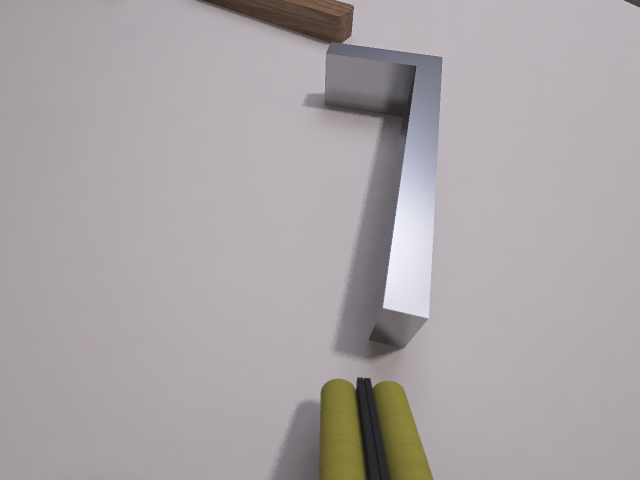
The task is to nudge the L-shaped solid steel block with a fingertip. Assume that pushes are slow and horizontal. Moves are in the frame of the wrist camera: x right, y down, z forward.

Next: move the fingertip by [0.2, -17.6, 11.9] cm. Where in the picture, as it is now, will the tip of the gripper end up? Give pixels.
[343, 59]

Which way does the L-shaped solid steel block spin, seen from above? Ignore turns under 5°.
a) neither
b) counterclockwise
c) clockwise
c

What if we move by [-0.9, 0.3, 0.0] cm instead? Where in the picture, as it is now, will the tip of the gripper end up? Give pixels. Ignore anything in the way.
[336, 401]

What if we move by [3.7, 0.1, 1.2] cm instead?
[459, 380]

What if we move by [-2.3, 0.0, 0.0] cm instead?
[293, 392]
